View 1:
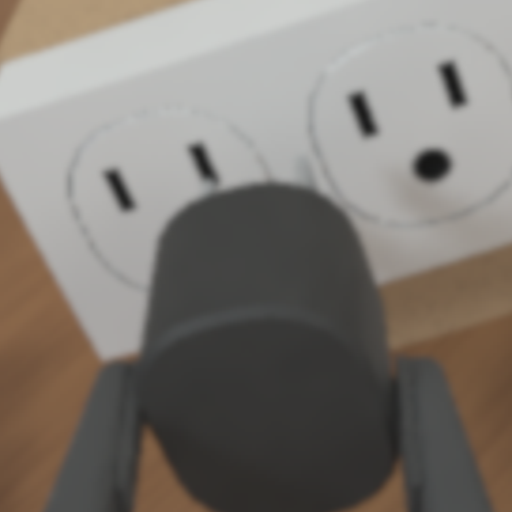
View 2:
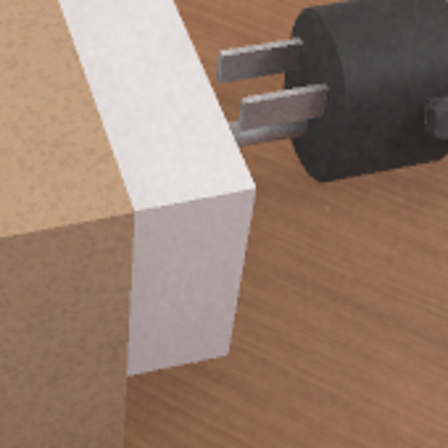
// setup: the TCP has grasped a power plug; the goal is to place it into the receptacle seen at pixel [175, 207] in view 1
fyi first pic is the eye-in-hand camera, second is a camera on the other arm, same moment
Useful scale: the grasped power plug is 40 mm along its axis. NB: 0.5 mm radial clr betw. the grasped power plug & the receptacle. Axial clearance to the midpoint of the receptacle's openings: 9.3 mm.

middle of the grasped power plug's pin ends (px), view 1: (273, 217)
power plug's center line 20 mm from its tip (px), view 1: (271, 311)
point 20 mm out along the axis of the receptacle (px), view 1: (163, 293)
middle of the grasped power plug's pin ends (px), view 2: (226, 112)
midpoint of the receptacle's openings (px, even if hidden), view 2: (201, 179)
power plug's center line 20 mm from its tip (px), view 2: (331, 94)
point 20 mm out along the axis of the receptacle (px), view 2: (311, 158)
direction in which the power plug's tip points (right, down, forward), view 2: [-0.96, 0.20, -0.18]
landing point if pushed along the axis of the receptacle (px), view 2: (176, 121)
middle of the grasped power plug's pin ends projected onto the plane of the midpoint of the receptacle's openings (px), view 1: (274, 180)
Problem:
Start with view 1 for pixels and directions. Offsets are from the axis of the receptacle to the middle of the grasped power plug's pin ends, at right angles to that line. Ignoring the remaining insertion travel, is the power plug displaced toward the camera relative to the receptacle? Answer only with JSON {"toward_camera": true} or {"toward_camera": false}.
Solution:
{"toward_camera": true}
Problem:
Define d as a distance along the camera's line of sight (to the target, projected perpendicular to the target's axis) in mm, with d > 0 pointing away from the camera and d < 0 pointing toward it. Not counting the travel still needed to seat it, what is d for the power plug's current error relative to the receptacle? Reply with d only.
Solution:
-6
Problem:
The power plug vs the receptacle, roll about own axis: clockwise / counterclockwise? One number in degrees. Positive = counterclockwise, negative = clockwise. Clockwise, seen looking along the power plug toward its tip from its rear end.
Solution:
-3
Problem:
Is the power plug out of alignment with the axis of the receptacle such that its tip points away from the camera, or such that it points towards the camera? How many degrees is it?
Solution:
0°
